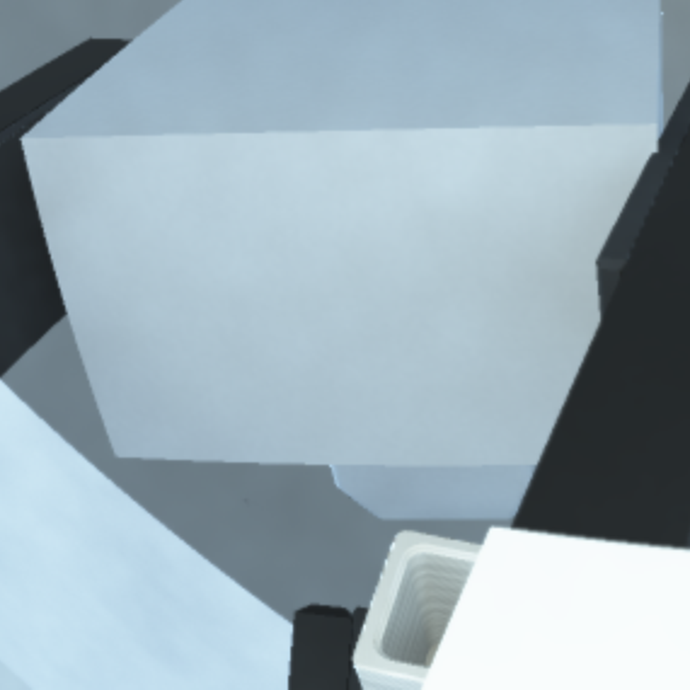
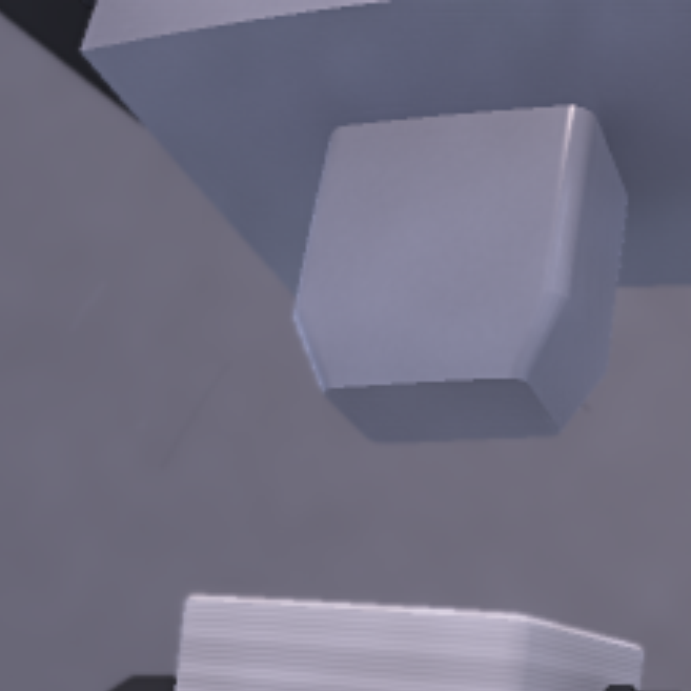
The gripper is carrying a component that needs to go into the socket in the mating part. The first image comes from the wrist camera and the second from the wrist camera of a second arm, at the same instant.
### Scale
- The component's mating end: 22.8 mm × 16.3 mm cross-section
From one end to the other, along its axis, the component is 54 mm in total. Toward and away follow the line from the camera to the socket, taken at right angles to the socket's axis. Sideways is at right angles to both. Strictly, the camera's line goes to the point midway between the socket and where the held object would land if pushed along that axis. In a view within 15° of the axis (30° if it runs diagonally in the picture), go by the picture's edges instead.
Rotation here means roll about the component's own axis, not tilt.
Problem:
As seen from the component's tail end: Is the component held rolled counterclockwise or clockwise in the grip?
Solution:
Counterclockwise
